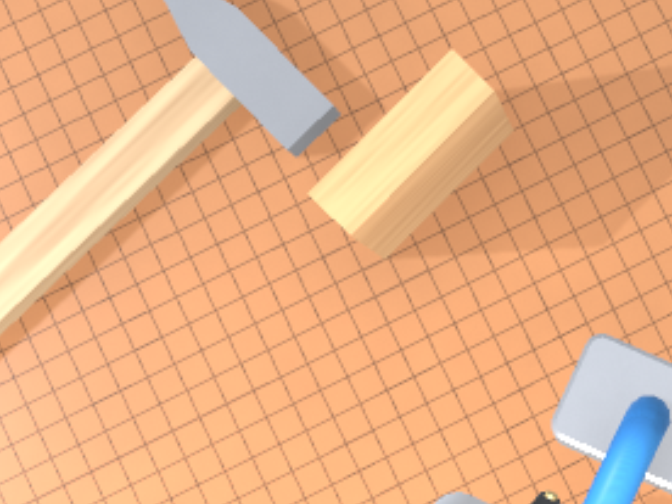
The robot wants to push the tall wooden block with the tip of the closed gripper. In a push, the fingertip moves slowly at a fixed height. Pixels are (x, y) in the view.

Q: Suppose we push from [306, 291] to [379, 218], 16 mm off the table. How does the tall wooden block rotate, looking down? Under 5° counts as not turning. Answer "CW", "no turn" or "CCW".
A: no turn
